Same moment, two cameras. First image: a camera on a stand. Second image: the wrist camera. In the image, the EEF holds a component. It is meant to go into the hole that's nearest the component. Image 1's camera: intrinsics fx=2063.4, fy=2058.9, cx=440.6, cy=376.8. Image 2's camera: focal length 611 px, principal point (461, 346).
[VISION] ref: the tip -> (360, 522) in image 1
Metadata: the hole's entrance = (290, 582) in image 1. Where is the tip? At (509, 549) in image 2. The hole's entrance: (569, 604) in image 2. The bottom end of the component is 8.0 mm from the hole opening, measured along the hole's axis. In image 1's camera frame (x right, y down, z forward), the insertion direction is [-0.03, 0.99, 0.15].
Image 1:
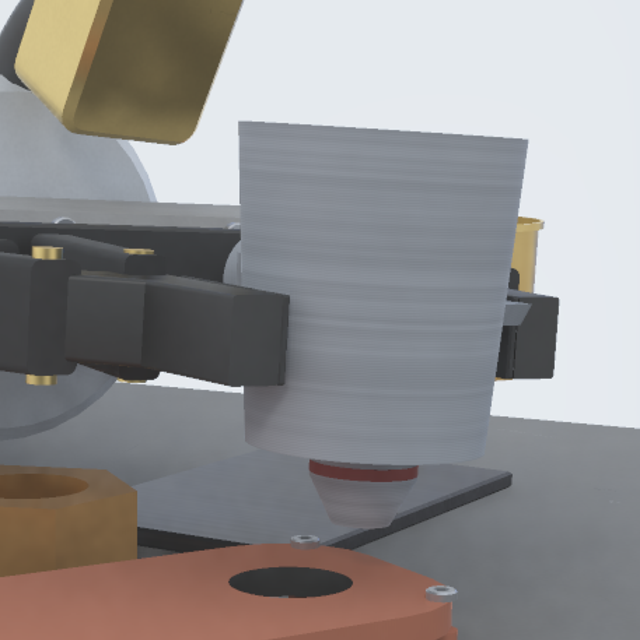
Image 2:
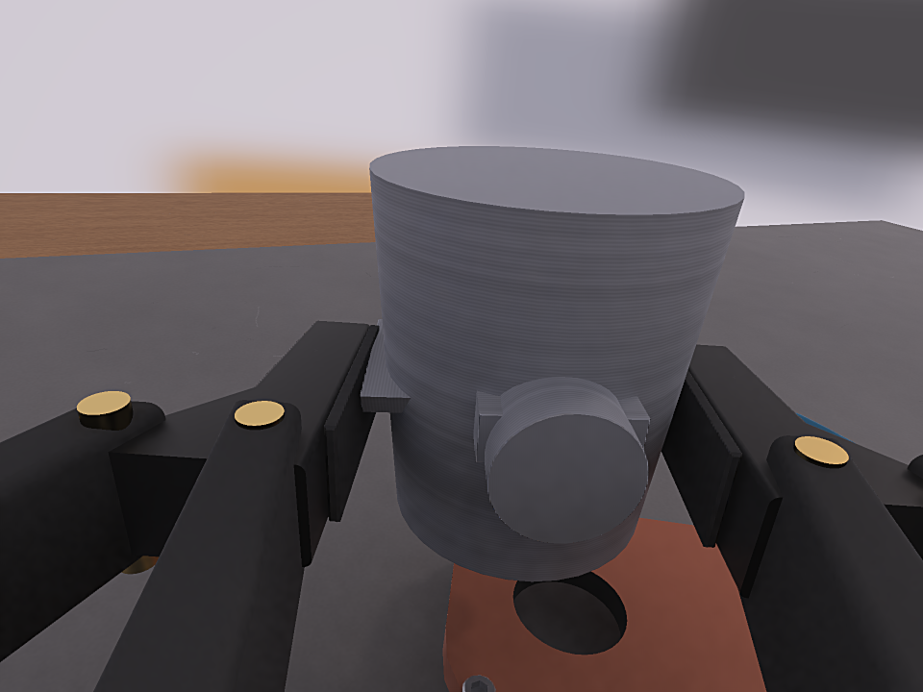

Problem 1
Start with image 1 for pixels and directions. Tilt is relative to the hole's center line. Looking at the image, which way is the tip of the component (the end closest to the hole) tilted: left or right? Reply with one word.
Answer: left
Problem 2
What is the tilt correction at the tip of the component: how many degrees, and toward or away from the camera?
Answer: 2° away from the camera
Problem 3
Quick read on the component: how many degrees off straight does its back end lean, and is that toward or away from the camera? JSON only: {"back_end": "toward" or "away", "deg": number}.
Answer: {"back_end": "away", "deg": 2}
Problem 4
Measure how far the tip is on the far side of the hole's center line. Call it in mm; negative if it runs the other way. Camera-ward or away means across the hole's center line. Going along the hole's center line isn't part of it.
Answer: +4
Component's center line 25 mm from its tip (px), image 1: (370, 356)
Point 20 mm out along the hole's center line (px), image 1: (293, 448)
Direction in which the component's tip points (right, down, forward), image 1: [-0.06, 0.99, 0.11]
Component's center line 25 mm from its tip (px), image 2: (524, 413)
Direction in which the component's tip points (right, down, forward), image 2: [-0.05, 0.90, 0.43]
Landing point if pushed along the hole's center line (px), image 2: (502, 586)
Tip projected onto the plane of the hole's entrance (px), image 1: (359, 575)
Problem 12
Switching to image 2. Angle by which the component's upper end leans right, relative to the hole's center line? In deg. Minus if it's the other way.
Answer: -3
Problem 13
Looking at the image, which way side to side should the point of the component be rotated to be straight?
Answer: Left
